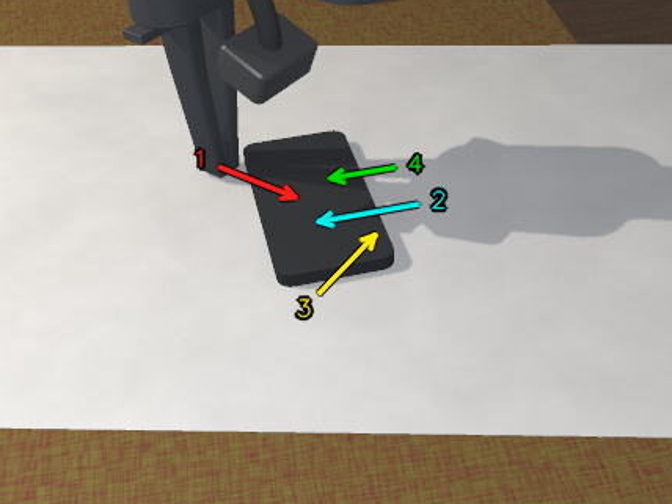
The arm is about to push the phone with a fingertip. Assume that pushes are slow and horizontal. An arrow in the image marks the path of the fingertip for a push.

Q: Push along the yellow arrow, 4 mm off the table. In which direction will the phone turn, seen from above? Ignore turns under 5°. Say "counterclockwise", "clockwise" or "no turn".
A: counterclockwise
